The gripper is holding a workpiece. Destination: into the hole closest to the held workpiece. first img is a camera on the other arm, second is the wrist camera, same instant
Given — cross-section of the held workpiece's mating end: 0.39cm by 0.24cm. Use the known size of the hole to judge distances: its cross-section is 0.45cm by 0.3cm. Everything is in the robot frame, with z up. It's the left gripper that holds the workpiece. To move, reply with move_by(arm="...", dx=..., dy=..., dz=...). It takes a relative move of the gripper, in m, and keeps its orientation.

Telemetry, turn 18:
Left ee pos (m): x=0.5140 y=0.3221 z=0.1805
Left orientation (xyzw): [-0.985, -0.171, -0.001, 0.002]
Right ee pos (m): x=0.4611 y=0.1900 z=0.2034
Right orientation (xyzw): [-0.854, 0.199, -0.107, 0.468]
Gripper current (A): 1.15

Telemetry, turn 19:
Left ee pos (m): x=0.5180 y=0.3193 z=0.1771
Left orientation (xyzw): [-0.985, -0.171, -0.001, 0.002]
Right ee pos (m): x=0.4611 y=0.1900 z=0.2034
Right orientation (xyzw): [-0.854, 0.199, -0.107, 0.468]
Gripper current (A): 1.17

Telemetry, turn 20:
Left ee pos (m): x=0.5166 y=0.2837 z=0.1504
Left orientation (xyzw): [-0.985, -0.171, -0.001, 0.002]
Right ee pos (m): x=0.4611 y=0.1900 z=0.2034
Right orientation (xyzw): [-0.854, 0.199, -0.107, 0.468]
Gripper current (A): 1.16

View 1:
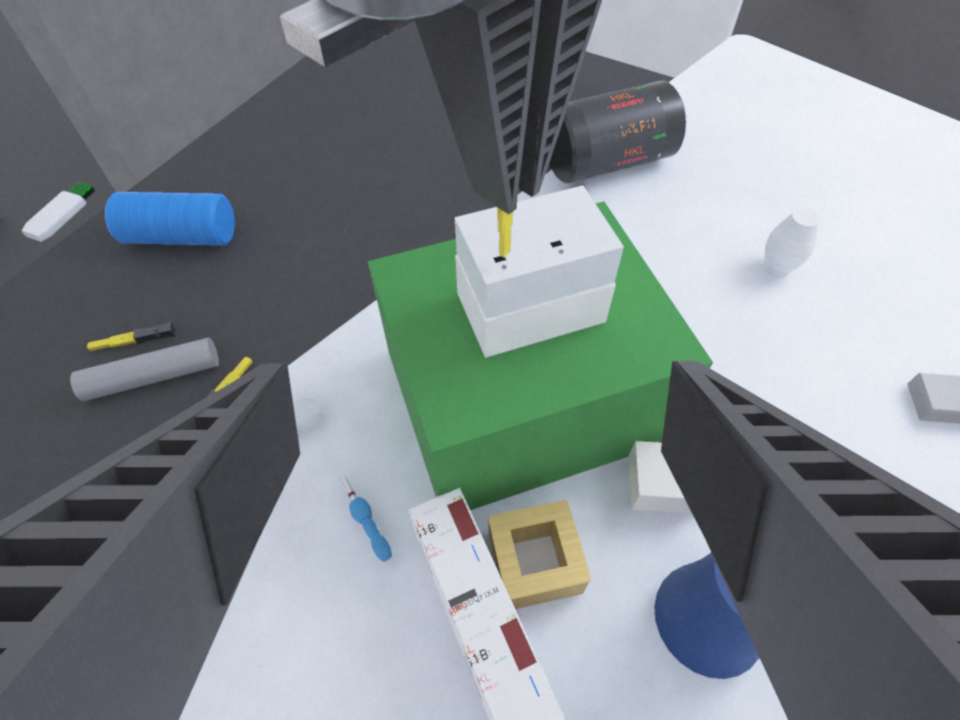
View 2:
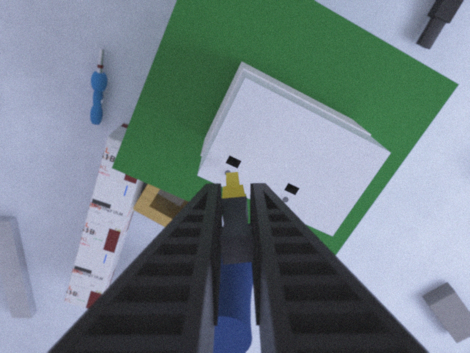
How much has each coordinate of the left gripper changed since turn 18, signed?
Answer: x=0.0026 y=-0.0384 z=-0.0301
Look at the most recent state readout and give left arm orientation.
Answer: [-0.985, -0.171, -0.001, 0.002]
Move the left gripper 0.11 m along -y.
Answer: move_by(arm="left", dx=0.0000, dy=-0.1100, dz=0.0000)
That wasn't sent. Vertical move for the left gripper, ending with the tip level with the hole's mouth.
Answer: move_by(arm="left", dx=0.0000, dy=0.0000, dz=-0.0048)
